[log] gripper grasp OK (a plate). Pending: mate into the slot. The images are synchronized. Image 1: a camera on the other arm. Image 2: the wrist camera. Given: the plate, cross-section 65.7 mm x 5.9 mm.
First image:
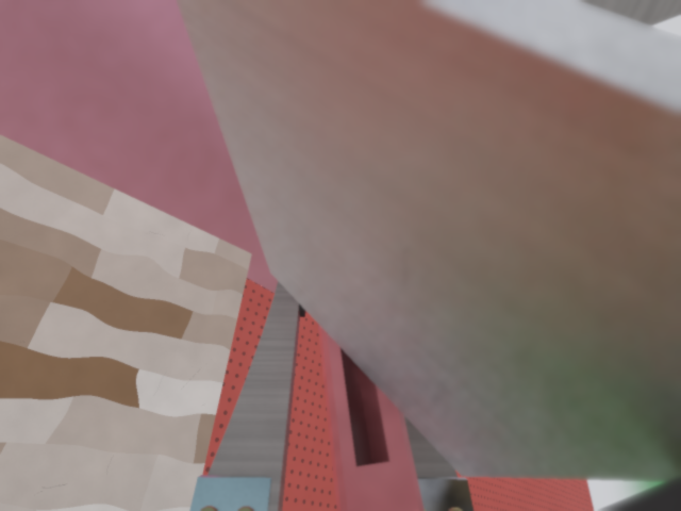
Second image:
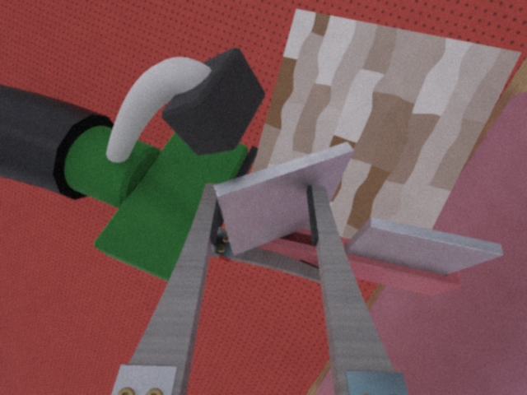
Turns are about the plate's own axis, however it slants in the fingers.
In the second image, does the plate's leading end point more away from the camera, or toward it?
away
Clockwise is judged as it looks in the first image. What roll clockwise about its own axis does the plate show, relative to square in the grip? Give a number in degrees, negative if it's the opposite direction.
-24
